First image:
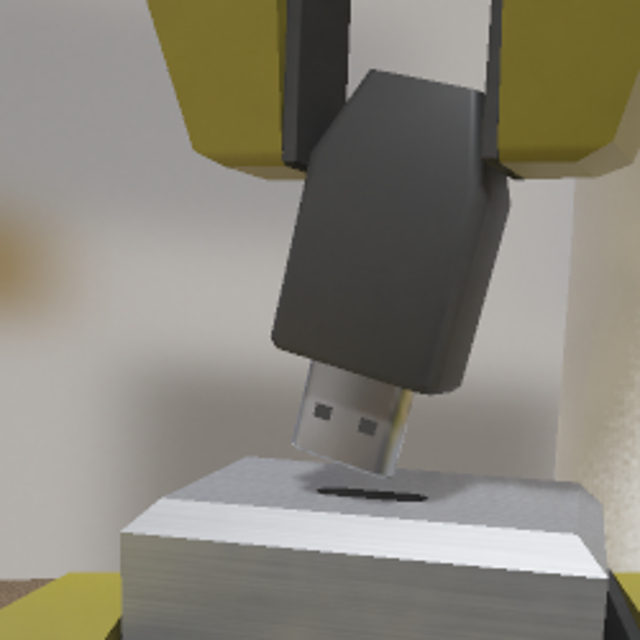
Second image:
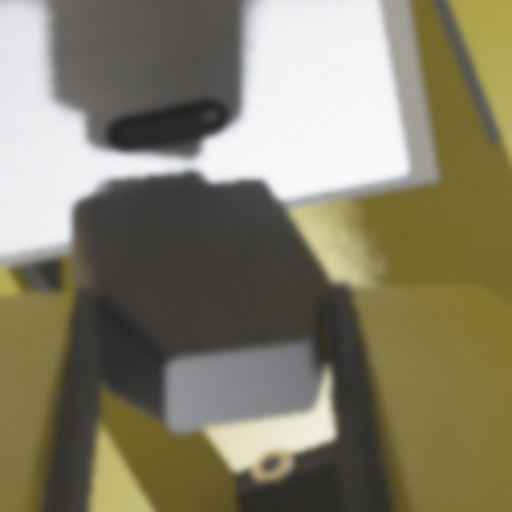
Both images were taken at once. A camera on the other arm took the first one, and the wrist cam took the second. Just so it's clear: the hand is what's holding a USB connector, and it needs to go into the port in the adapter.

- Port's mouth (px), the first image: [371, 494]
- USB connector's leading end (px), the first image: [341, 461]
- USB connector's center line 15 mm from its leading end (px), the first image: [392, 257]
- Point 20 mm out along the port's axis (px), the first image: [381, 224]
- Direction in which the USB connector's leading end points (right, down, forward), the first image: [-0.24, 0.93, 0.26]
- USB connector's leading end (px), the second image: [151, 187]
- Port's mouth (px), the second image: [167, 127]
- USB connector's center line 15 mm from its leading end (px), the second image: [197, 288]
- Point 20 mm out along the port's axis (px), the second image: [163, 271]
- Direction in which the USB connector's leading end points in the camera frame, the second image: [-0.21, -0.39, 0.90]
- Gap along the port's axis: 3.0 mm
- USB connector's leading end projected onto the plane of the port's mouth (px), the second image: [152, 169]
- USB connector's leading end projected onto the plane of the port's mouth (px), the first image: [340, 500]
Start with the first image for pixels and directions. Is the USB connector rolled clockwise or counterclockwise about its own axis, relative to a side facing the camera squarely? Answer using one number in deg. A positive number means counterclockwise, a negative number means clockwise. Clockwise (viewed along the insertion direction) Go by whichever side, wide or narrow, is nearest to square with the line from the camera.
-23
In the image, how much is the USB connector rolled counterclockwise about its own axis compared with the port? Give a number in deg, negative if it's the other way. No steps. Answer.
-11
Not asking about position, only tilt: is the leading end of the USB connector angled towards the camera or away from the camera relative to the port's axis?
Away
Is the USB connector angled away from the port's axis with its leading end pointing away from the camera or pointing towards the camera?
Away
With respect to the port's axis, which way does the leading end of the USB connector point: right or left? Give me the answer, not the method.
Left
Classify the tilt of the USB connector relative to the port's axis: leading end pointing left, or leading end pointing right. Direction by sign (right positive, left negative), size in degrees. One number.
-12
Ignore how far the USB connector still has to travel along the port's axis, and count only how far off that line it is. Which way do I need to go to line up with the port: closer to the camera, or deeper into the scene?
Deeper into the scene.
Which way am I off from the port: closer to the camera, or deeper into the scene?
Closer to the camera.
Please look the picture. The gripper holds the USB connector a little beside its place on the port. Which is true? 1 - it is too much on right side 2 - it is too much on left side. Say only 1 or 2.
2
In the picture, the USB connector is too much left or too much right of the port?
Too much left
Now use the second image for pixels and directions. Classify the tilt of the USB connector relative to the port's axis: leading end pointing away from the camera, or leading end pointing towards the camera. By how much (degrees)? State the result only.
3° away
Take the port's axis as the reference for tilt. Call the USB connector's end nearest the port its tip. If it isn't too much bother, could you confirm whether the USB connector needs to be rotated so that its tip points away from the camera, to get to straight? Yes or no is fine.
No
